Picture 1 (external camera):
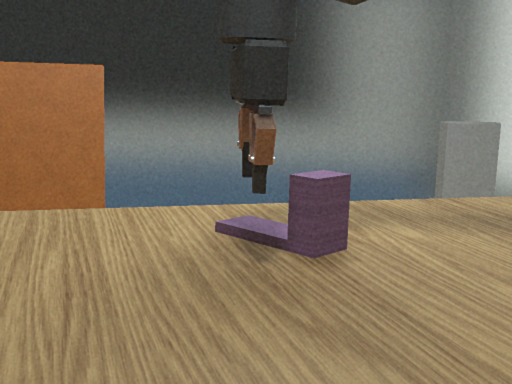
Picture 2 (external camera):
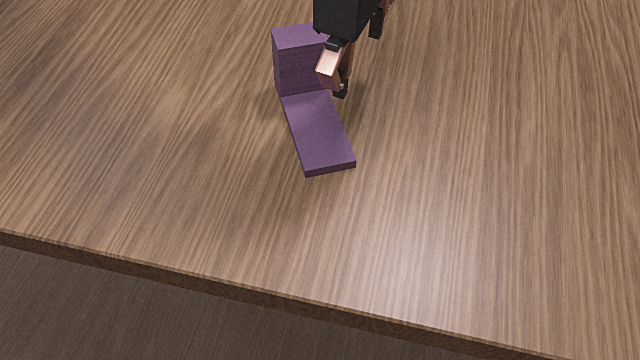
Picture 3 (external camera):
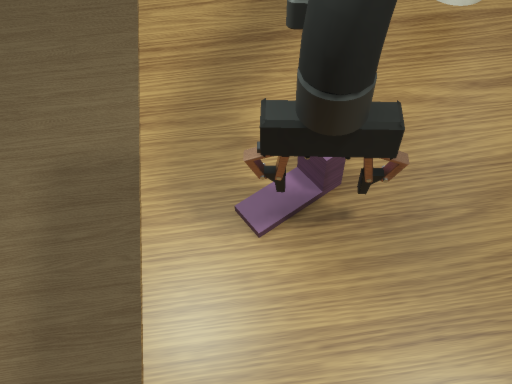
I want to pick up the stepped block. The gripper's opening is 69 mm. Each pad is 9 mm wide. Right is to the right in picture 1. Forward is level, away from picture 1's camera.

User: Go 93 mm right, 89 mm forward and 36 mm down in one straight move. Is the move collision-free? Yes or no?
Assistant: No
